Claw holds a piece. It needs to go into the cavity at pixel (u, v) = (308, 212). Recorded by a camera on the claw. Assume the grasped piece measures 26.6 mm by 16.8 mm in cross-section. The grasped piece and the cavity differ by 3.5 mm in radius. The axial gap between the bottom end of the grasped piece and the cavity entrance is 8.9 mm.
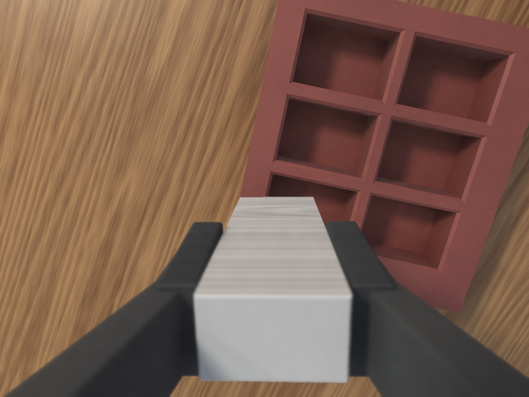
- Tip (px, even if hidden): (276, 218)
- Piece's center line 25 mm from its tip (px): (275, 241)
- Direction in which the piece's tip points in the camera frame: [0.04, -0.22, 0.97]
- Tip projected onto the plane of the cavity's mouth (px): (277, 212)
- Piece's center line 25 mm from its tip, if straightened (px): (274, 241)
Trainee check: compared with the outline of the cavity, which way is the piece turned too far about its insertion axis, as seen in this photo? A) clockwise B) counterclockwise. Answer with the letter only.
B
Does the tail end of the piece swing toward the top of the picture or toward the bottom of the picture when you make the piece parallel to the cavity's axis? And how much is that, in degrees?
0.0°
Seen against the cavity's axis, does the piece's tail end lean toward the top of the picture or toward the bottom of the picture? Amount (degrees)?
0.0°
